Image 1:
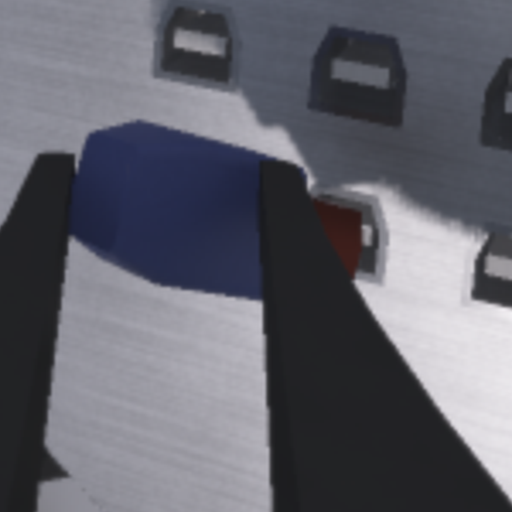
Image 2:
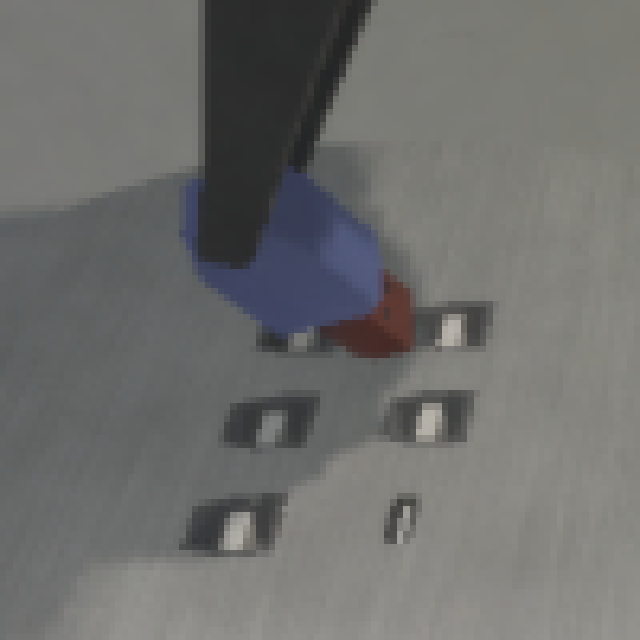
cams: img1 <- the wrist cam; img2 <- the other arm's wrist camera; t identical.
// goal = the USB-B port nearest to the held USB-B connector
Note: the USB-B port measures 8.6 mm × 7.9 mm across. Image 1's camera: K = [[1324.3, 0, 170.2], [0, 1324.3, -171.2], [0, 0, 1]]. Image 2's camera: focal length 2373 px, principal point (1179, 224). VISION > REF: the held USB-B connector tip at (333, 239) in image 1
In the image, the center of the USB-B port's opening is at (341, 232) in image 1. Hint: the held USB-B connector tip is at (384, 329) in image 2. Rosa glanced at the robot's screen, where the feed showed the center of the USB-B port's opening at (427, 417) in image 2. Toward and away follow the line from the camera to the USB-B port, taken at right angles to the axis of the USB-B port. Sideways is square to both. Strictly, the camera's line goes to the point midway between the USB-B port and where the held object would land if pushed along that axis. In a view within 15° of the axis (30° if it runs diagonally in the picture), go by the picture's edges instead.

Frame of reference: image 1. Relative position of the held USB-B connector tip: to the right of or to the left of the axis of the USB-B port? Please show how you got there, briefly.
Tip at (333, 239), USB-B port at (341, 232)
Gap along the axis ≈ 11.7 mm
Pushed straight in, it lands at (360, 202)
Its miss has a component of 18.7 px to the right
Scale that way ≈ 8.78 px/mm
Offset = 18.7 / 8.78 = 2.1 mm
=> Right
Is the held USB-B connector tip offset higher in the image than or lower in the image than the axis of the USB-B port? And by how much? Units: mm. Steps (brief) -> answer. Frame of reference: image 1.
Tip at (333, 239), USB-B port at (341, 232)
Gap along the axis ≈ 11.7 mm
Pushed straight in, it lands at (360, 202)
Its miss has a component of 31.6 px toward the top of the picture
Scale that way ≈ 8.69 px/mm
Offset = 31.6 / 8.69 = 3.6 mm
=> 3.6 mm higher
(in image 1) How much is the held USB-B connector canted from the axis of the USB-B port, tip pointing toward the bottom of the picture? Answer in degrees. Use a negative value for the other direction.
+22
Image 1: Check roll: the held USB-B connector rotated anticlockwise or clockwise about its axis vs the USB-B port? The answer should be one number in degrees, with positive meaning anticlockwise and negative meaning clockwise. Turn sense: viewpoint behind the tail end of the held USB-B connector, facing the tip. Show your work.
Across its tip, its midline runs from (324, 274) to (342, 204)
Matched to the USB-B port, that would run from (324, 274) to (342, 204)
So it's rolled about 0°
=> 0
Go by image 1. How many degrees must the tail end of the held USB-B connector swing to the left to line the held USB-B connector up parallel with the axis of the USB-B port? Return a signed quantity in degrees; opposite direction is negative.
-25
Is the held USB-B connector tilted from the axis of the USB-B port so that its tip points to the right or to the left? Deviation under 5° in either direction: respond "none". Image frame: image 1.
Right
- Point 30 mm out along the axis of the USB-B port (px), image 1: (260, 344)
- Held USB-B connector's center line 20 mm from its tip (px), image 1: (201, 211)
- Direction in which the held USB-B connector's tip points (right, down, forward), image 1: [0.70, 0.33, 0.63]
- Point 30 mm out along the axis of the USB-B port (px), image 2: (395, 204)
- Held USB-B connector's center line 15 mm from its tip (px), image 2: (314, 275)
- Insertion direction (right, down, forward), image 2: [-0.05, 0.85, 0.53]
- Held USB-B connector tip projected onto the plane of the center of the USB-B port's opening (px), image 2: (397, 409)
